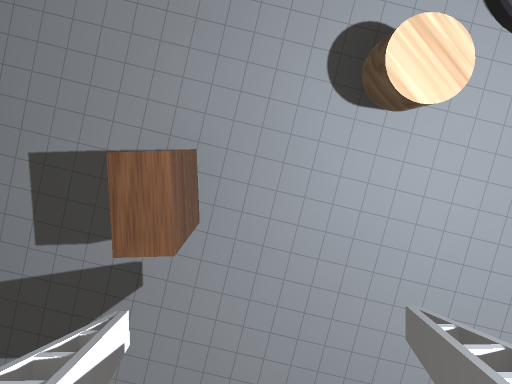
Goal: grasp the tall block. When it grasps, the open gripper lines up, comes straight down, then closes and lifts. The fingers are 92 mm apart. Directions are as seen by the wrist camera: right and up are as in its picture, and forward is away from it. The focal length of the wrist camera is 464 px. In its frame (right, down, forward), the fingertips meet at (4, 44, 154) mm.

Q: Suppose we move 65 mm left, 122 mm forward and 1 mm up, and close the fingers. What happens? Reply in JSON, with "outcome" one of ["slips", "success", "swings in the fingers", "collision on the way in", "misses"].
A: {"outcome": "misses"}

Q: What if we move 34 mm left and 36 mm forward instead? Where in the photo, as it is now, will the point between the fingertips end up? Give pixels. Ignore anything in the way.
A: (182, 299)

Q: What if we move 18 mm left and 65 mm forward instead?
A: (226, 285)

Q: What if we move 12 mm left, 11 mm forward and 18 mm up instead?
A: (232, 264)

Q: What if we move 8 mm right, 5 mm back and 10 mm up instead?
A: (291, 299)

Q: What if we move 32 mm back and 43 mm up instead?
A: (270, 196)

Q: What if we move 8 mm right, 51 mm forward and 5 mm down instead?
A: (282, 302)
